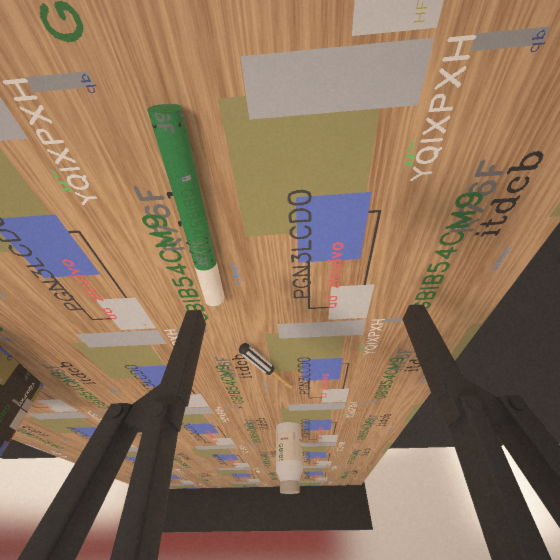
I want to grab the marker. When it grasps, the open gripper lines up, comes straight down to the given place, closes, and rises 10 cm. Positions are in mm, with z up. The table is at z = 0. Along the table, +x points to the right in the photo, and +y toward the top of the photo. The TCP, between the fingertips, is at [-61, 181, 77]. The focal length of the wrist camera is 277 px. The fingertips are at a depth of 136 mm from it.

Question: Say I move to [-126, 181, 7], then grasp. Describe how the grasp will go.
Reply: It's held firmly, and lifts cleanly.
